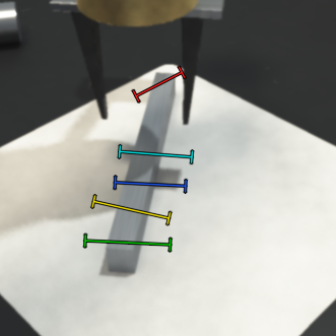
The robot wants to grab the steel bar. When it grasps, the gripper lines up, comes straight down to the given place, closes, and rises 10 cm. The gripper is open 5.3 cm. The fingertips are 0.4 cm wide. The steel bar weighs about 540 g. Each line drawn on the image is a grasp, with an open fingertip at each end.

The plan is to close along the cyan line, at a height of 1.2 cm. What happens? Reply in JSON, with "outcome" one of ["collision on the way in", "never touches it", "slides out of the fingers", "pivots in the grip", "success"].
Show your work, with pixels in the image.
Open fingertips: (119, 151) and (191, 157)
Way in: clear.
The fingers overlap it by 0.9 cm from their tips.
Width at the pads: 1.6 cm
Once gripped, the pads press on it head-on.
Weight: about 540 g
Center of mass: (147, 156), 0.1 cm horizontally from the middle of where it's gripped
The pads can hold that.
Answer: {"outcome": "success"}
